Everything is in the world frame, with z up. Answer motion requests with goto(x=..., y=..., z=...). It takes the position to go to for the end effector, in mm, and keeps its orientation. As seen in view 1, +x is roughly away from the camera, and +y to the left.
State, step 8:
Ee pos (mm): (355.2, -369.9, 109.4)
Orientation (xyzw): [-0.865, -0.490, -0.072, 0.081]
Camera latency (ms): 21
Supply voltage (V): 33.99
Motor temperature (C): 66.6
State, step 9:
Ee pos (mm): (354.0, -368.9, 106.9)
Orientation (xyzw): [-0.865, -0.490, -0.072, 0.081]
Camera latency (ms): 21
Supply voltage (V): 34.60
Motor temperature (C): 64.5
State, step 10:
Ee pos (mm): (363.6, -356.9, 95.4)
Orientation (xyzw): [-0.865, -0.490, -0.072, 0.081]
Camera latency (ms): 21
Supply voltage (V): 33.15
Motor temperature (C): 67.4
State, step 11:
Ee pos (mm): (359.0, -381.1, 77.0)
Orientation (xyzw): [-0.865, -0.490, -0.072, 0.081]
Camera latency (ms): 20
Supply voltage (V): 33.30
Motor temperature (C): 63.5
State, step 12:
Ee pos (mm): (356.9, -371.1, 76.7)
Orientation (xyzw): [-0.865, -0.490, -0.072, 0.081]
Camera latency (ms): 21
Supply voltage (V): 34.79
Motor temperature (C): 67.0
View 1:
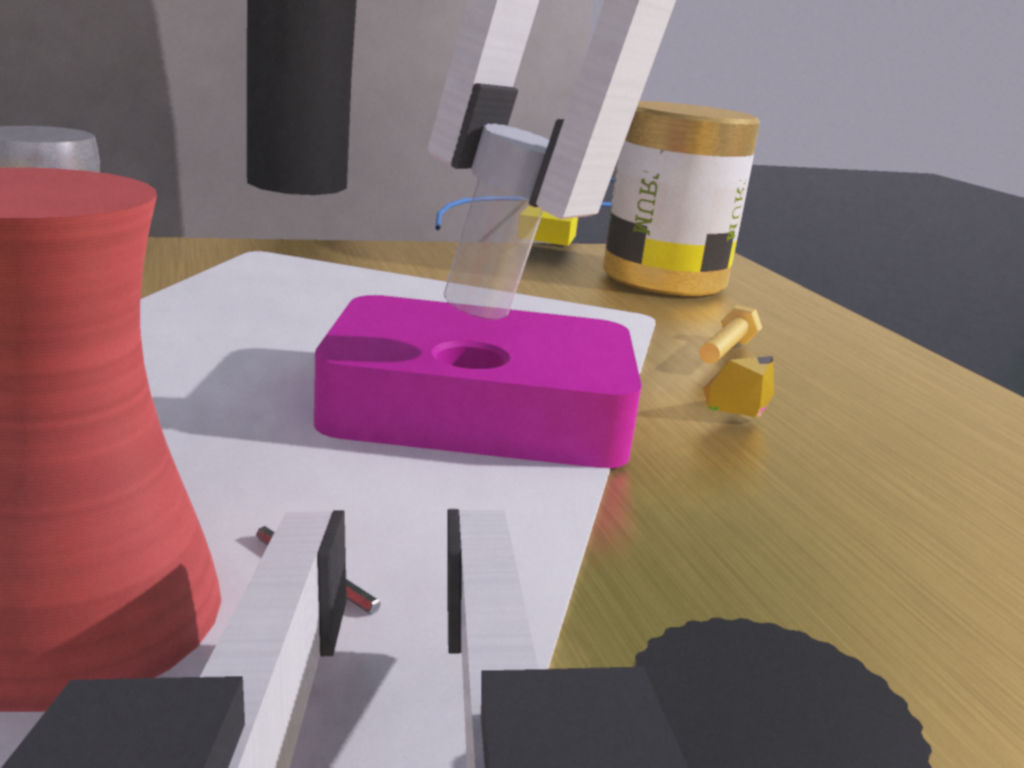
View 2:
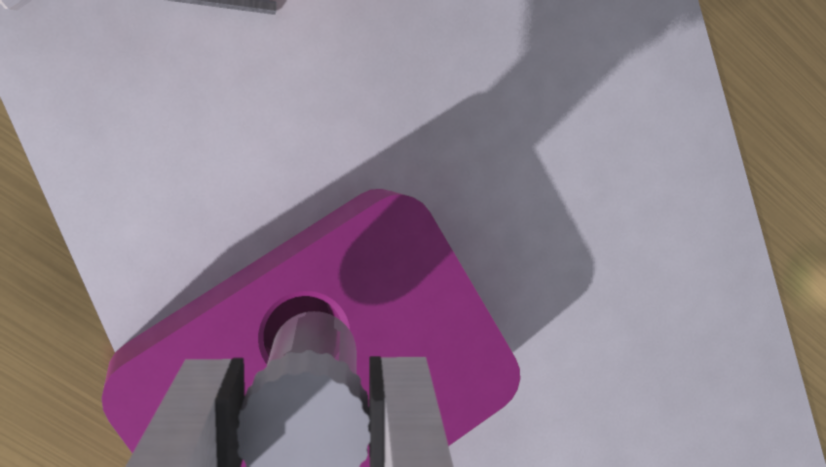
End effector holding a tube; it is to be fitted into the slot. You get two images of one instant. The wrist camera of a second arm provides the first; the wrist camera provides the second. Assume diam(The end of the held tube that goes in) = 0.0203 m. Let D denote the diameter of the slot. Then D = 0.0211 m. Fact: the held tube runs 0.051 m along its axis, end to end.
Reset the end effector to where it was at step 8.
goto(x=355.2, y=-369.9, z=109.4)
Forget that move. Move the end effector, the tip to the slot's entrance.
goto(x=357.0, y=-371.2, z=61.0)
